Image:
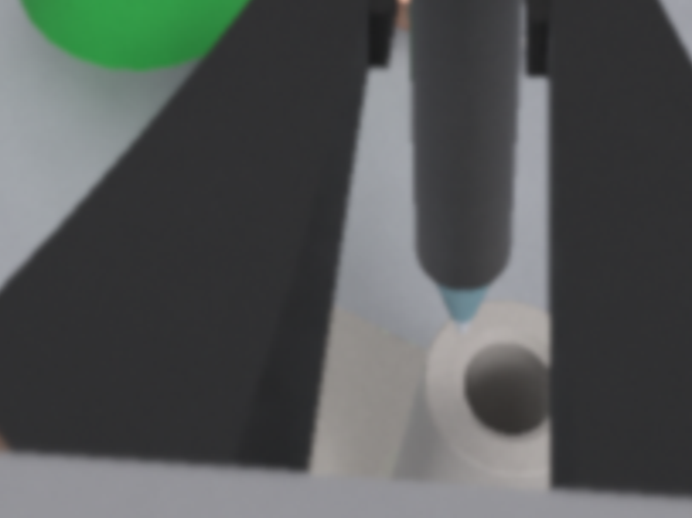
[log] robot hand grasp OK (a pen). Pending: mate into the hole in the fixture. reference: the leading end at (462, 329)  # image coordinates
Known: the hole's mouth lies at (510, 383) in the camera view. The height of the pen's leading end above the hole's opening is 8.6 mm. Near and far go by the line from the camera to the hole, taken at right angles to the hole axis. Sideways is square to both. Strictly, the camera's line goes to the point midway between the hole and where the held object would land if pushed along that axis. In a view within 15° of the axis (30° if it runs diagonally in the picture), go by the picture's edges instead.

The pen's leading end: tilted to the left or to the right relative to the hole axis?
right

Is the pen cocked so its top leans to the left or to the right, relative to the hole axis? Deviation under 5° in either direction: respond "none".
left

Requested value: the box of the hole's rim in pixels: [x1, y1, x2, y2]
[464, 337, 556, 431]

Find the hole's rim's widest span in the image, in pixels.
98

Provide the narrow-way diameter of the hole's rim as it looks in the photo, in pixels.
88

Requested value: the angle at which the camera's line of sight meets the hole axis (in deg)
26

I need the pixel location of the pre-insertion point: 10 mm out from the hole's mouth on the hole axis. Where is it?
(524, 346)

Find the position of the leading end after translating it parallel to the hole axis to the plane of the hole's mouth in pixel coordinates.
(451, 362)

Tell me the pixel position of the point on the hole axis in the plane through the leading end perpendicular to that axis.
(522, 351)
